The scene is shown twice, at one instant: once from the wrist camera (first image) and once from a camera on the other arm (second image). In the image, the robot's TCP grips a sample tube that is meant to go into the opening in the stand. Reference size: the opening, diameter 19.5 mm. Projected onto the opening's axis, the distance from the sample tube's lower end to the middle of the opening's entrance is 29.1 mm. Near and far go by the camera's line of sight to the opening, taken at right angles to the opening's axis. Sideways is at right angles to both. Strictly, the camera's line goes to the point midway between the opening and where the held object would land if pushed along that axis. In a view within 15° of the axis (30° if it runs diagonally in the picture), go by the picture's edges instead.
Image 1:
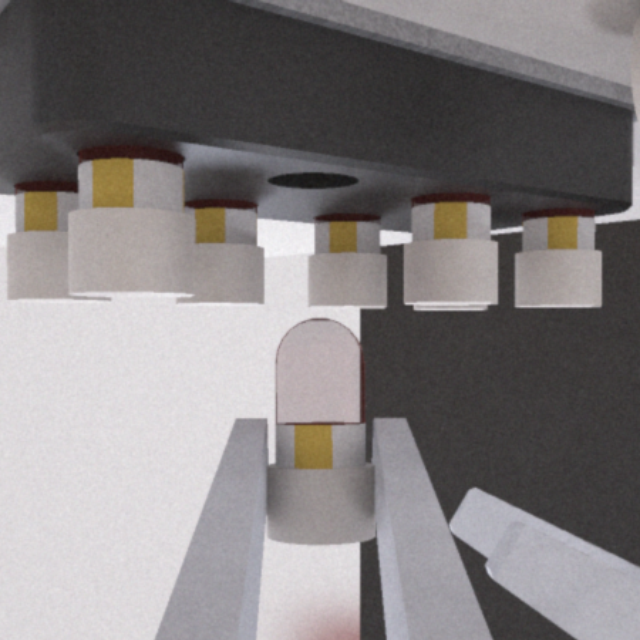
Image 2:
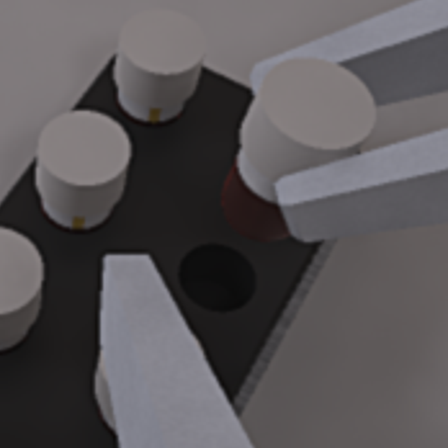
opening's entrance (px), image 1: (313, 181)
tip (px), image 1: (319, 318)
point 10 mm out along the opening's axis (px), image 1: (313, 228)
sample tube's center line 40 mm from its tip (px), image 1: (320, 511)
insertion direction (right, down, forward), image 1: [0.00, -1.00, -0.02]
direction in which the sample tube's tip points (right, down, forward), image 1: [-0.01, -1.00, 0.06]
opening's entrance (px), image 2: (217, 277)
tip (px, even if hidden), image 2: (253, 220)
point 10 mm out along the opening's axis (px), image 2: (224, 257)
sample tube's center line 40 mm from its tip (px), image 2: (310, 116)
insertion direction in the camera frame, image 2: [0.03, 0.57, 0.82]
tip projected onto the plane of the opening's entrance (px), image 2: (229, 281)
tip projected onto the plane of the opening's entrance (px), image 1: (319, 178)
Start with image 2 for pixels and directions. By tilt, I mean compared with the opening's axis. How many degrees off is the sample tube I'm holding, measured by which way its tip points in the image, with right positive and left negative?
-4.2°
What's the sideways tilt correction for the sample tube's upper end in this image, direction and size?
Left, 4.2°
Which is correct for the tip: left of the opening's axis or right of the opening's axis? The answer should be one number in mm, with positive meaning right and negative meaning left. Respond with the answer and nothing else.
3.1
